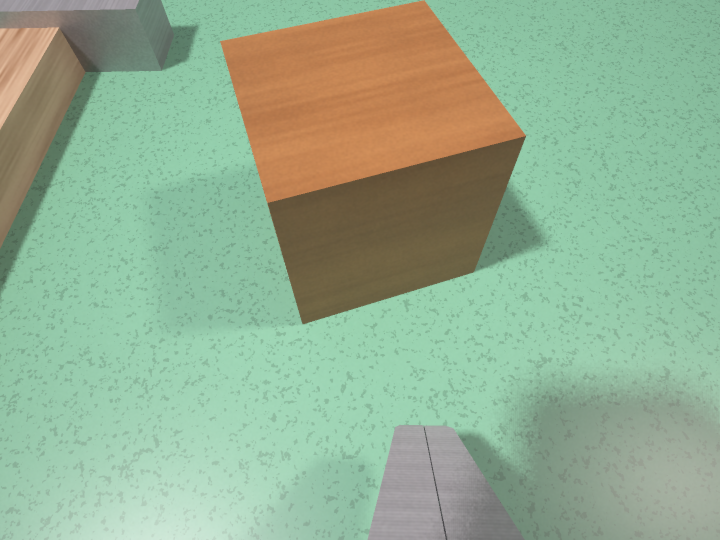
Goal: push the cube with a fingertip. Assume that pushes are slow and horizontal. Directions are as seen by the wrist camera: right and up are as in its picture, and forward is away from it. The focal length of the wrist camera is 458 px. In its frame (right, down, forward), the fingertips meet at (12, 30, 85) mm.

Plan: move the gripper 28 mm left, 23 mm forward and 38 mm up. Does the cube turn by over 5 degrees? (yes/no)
yes
